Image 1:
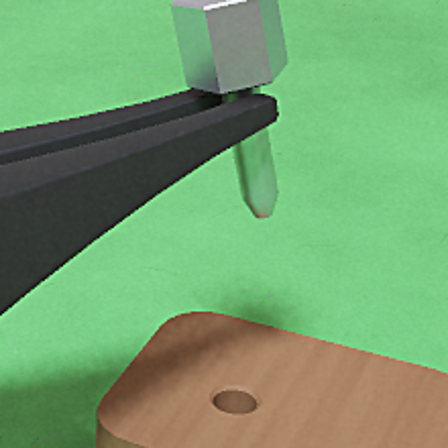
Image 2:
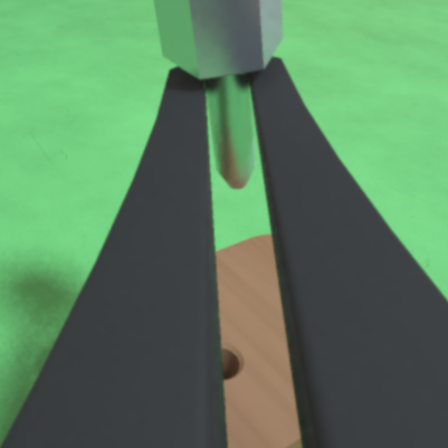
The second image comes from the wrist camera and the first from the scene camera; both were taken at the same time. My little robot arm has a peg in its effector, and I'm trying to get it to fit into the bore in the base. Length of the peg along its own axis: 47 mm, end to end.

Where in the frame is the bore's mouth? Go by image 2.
[218, 360]
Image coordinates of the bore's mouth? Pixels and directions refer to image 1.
[235, 399]
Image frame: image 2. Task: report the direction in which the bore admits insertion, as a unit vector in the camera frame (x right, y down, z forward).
[-0.10, 0.91, 0.41]
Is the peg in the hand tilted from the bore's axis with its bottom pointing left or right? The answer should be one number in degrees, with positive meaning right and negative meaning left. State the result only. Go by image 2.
10
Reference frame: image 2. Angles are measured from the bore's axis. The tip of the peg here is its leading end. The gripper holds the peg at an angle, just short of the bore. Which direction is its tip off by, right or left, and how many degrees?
Right, 10 degrees
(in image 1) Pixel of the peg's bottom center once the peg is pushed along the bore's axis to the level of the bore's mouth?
[246, 395]
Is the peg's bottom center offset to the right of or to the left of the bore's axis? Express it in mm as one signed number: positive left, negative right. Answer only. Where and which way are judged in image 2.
0.5
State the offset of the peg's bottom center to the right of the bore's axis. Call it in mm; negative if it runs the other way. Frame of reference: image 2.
-0.5
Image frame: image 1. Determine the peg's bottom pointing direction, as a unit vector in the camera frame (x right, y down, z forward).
[0.19, 0.93, 0.33]
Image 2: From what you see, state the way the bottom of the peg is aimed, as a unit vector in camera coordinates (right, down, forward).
[0.09, 0.82, 0.57]
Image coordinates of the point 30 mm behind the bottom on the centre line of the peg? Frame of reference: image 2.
[223, 45]
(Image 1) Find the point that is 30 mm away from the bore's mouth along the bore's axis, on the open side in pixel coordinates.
[247, 272]
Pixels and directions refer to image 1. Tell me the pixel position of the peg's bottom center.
[263, 214]
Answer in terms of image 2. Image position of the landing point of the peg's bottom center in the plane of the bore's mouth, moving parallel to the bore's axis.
[217, 350]
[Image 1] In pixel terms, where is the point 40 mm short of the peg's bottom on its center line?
[228, 23]
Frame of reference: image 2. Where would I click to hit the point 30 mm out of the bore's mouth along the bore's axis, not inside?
[232, 244]
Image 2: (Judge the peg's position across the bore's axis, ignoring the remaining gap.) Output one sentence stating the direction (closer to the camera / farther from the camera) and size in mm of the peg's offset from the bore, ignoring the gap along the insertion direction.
The peg is 2.9 mm farther from the camera.
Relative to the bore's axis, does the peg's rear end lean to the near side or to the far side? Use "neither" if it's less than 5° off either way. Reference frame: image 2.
Near side
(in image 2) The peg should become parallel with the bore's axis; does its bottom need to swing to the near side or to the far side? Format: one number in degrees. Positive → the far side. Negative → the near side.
-11
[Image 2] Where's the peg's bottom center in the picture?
[237, 182]
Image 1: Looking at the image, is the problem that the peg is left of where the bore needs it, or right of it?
It's right of it.
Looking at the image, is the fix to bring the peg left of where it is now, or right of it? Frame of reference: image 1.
The fix is to bring it left.
